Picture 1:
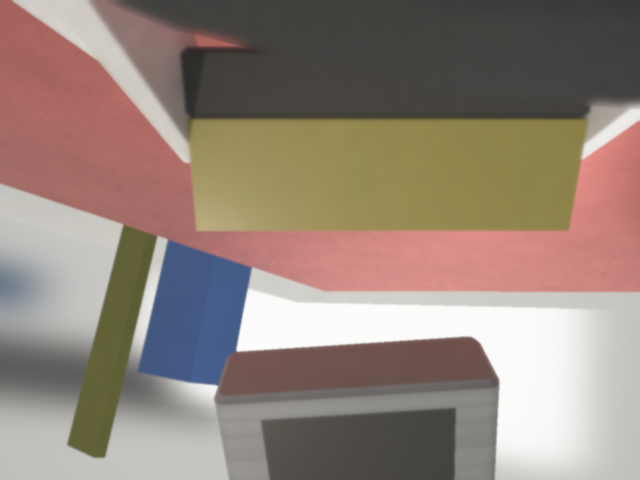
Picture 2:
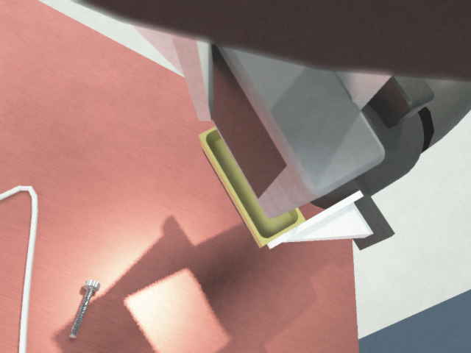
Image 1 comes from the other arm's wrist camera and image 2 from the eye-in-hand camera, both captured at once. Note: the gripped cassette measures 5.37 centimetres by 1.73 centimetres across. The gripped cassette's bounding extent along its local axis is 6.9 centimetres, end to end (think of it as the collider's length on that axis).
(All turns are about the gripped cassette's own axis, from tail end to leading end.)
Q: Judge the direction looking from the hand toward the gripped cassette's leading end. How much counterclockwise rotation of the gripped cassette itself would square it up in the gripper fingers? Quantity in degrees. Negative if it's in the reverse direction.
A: -29
